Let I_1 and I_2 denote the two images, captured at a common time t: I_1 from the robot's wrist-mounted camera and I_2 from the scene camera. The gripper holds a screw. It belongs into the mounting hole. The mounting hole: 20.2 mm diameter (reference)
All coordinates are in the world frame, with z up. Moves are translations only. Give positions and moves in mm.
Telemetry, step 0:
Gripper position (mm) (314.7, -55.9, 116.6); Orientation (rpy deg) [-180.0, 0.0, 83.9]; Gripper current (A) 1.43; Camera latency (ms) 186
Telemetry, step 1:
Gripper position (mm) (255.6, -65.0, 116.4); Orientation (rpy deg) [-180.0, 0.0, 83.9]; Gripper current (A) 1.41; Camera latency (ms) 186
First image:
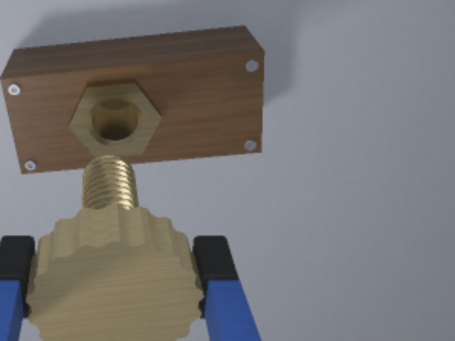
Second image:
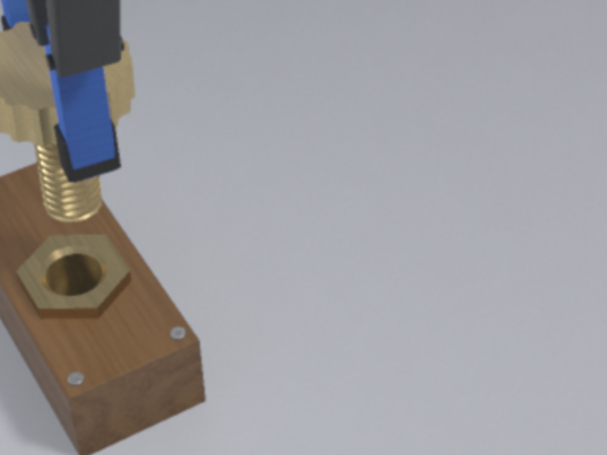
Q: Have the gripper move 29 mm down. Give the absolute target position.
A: (255.6, -65.0, 87.4)
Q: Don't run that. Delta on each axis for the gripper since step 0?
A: (-59.1, -9.1, -0.2)
